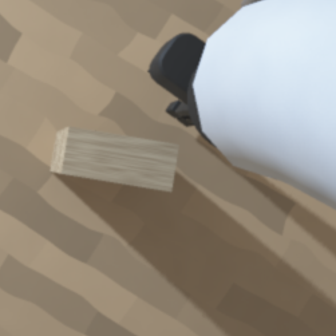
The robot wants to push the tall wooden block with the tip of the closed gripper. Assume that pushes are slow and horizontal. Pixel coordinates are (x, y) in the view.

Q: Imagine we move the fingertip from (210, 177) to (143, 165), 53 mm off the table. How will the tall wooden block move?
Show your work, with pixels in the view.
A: In the view, it goes mostly left.
The center of mass is at (108, 159).
The push's line passes through the center of mass.
Pushing left, through the center of mass, slides it with almost no turn.
Answer: It slides along with almost no turn.
